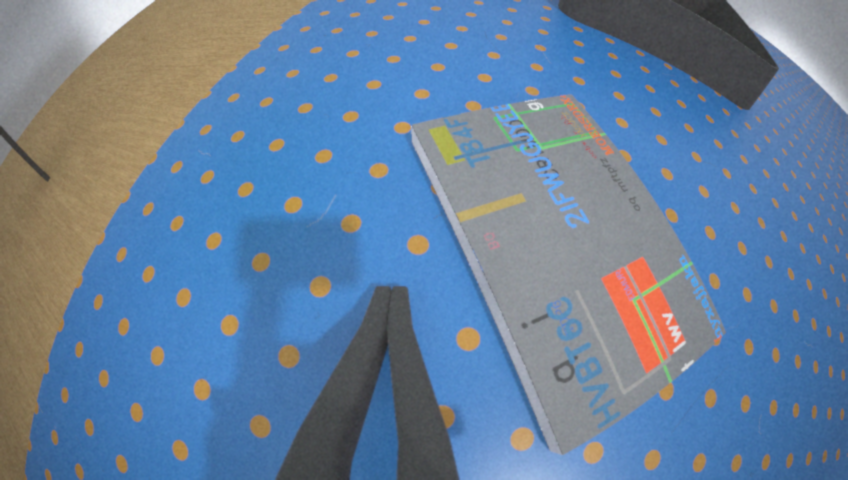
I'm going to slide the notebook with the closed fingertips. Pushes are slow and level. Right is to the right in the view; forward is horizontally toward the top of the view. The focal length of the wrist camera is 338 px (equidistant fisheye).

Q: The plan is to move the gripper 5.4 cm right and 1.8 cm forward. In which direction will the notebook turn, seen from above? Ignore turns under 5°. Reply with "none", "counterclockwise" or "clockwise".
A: none

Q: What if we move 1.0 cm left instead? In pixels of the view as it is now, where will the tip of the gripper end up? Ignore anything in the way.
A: (363, 298)
